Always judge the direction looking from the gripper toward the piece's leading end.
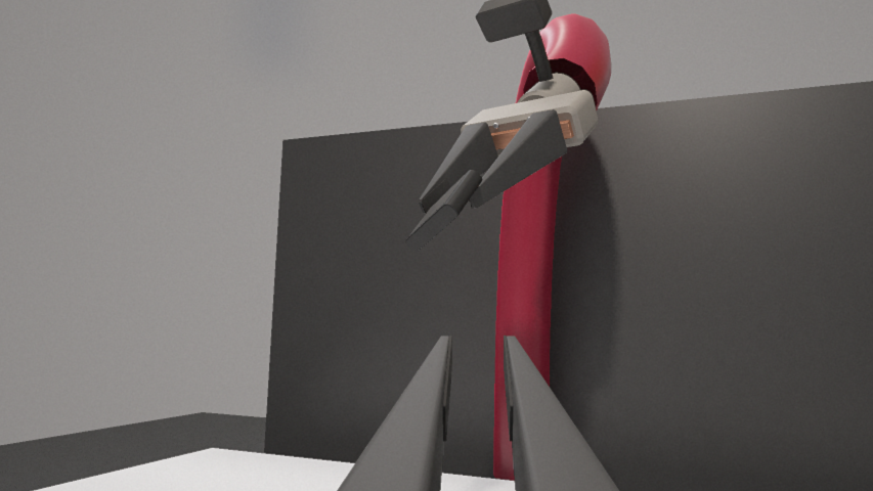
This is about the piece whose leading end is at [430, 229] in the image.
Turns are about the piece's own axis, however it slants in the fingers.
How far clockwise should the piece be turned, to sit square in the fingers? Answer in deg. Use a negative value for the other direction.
-29

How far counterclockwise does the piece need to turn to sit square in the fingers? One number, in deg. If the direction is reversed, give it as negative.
+29
